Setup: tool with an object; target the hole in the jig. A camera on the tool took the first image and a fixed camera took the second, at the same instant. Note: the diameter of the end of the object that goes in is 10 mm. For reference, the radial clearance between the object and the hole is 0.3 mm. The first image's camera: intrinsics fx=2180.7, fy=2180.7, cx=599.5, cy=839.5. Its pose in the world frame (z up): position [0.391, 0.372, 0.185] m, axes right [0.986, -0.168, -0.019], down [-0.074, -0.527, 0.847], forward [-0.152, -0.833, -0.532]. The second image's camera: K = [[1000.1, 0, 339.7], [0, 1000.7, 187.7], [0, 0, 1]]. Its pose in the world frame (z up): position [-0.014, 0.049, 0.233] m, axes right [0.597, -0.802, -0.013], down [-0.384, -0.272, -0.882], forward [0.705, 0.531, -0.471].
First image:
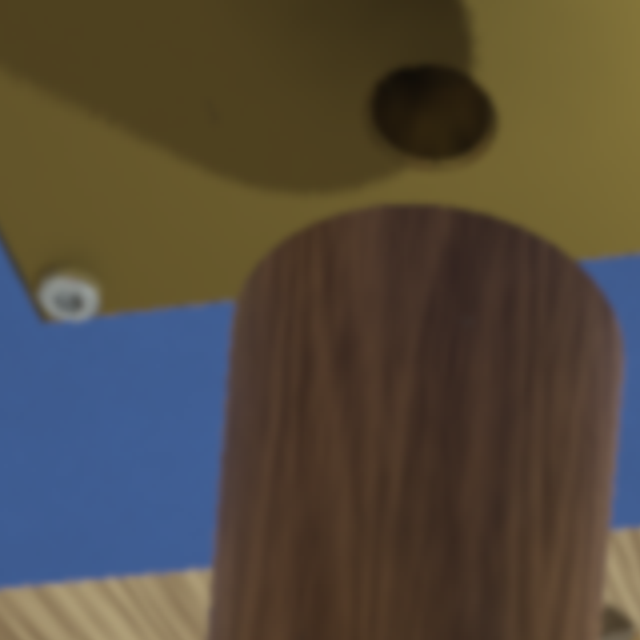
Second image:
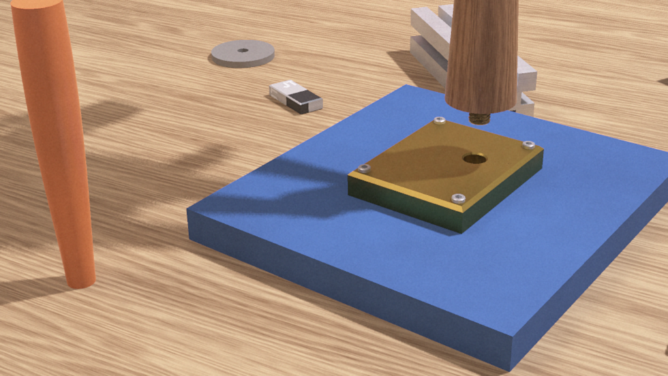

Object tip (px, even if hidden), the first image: [436, 263]
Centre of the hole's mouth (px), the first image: [430, 119]
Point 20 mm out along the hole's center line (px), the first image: [416, 279]
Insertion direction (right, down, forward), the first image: [0.02, -0.85, 0.53]
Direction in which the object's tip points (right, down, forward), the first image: [0.02, -0.85, 0.53]
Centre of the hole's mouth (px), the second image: [474, 158]
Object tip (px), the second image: [479, 121]
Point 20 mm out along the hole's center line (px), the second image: [477, 118]
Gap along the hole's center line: 18.0 mm
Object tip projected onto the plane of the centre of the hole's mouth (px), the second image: [477, 156]
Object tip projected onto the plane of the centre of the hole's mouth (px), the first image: [448, 120]

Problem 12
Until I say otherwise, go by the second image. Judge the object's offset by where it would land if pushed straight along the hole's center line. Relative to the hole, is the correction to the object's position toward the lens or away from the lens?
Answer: Toward the lens

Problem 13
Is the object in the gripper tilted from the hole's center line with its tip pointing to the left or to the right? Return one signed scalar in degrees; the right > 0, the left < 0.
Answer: 0
